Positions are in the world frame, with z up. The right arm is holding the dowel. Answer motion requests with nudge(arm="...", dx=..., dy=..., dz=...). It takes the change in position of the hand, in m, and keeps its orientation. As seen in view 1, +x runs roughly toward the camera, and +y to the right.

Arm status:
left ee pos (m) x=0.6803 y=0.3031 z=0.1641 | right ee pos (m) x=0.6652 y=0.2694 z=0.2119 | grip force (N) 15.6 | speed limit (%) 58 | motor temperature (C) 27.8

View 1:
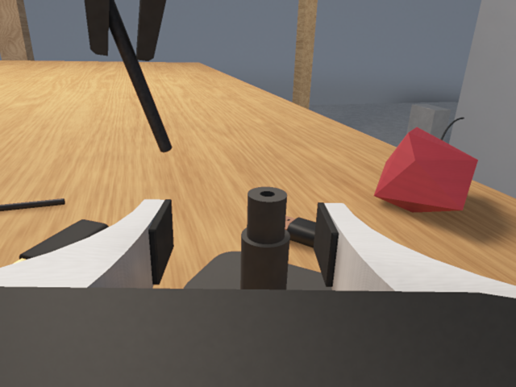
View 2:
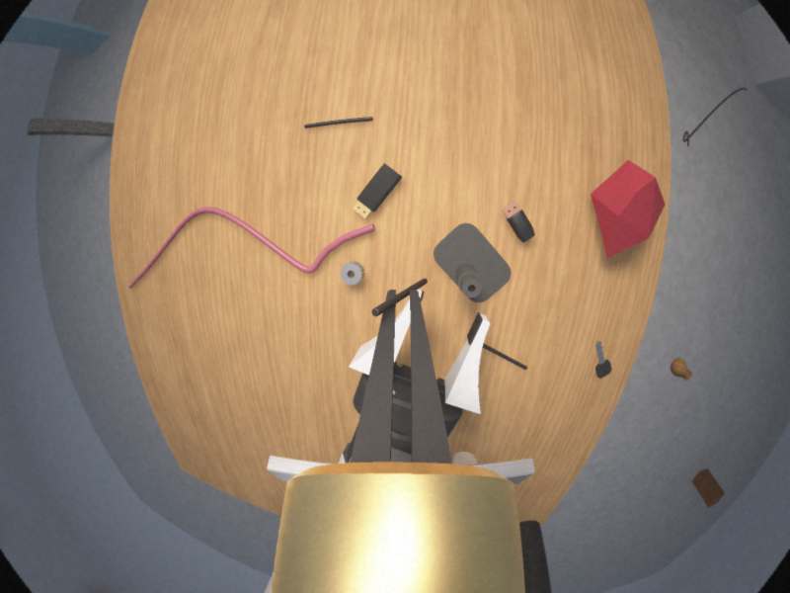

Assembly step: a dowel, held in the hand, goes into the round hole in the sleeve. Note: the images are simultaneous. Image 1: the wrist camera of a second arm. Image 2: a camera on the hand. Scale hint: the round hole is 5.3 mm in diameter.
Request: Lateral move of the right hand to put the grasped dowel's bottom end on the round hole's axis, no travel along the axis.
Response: nudge(arm="right", dx=0.0011, dy=0.0333, dz=0.0000)
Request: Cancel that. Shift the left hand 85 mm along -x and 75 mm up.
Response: nudge(arm="left", dx=-0.0850, dy=0.0000, dz=0.0750)
